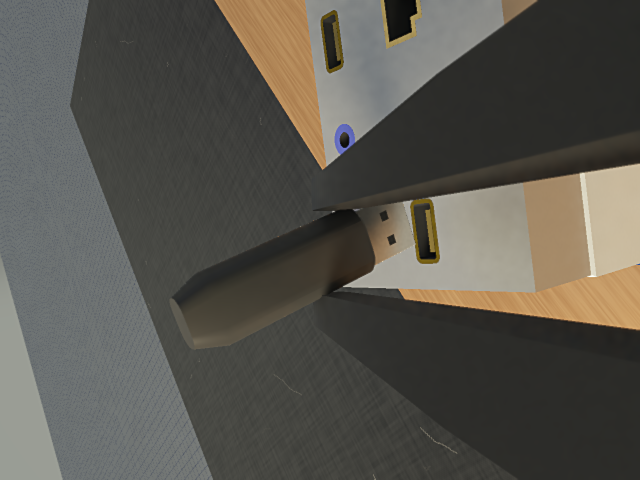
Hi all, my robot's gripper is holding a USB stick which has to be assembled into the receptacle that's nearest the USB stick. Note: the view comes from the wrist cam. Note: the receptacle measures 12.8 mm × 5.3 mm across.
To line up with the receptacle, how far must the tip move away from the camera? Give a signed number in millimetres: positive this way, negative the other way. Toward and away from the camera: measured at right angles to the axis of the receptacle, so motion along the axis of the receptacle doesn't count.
+3.3

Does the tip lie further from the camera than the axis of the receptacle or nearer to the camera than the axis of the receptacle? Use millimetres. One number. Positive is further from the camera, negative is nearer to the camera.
-3.3

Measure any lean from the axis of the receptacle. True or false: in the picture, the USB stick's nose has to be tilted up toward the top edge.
False

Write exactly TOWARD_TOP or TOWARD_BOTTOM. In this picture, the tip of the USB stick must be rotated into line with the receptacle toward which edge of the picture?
TOWARD_BOTTOM

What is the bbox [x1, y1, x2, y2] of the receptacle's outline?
[413, 202, 436, 259]

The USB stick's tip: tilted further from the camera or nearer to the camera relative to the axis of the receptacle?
Nearer

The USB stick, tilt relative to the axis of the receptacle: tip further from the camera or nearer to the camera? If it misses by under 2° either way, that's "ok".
Nearer

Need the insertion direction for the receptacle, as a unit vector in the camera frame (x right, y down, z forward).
[0.80, -0.13, 0.59]

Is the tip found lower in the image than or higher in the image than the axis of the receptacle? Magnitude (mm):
3.7 mm higher

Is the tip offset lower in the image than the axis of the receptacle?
No

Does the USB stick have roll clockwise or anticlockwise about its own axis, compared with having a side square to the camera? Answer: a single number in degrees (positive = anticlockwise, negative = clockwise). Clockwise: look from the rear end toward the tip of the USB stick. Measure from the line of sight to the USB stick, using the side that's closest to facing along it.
-14.3

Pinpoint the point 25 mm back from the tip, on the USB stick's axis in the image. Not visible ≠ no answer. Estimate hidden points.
(306, 264)

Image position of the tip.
(401, 218)

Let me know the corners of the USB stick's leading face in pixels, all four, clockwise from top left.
(387, 192), (400, 191), (416, 244), (403, 244)

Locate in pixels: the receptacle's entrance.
(424, 231)
